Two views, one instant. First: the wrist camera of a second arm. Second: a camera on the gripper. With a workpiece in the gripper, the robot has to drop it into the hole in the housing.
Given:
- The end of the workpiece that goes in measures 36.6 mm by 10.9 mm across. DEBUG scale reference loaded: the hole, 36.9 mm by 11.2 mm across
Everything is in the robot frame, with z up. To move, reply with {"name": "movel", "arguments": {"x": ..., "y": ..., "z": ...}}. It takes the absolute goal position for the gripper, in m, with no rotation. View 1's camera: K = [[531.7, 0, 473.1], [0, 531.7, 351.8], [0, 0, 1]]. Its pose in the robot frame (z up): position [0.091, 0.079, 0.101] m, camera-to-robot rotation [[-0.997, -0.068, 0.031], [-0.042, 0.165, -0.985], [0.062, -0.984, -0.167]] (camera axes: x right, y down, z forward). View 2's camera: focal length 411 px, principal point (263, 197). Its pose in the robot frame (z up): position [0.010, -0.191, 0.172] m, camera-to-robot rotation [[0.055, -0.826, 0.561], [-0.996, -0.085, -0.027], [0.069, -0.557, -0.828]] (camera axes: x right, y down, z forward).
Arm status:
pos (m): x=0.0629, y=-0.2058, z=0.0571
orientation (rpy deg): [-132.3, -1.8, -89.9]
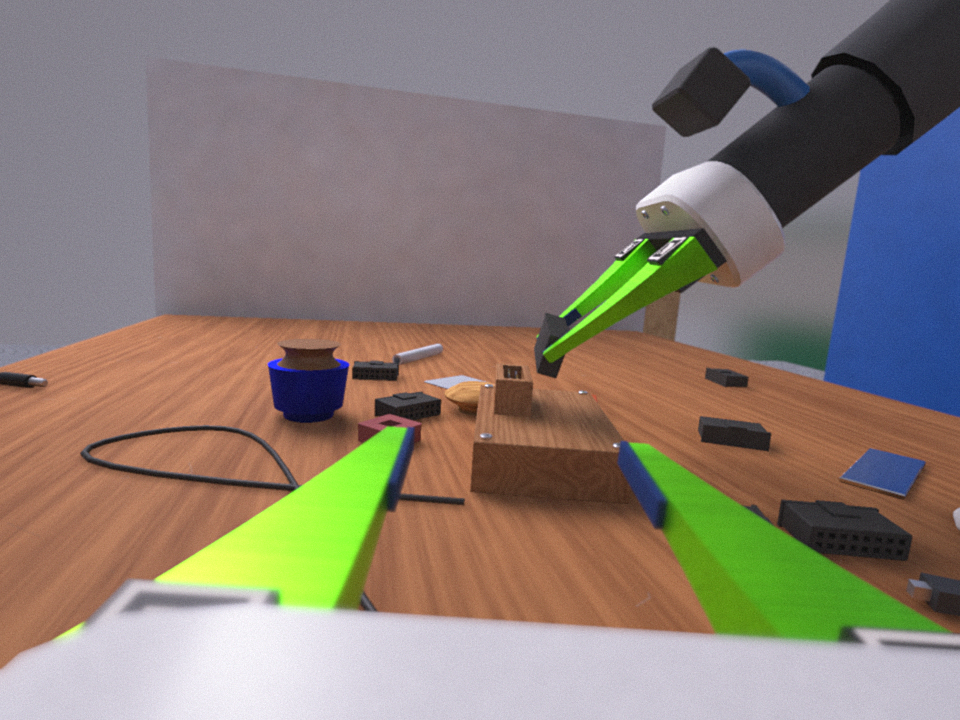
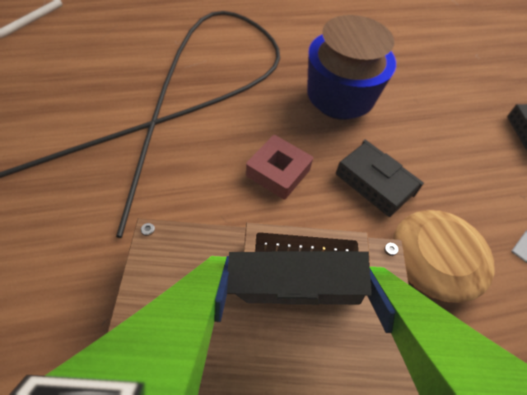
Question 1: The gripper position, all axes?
x=0.0629, y=-0.2058, z=0.0571

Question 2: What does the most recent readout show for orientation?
[-132.3, -1.8, -89.9]

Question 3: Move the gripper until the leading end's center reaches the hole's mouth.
{"name": "movel", "arguments": {"x": 0.0794, "y": -0.2086, "z": 0.0504}}
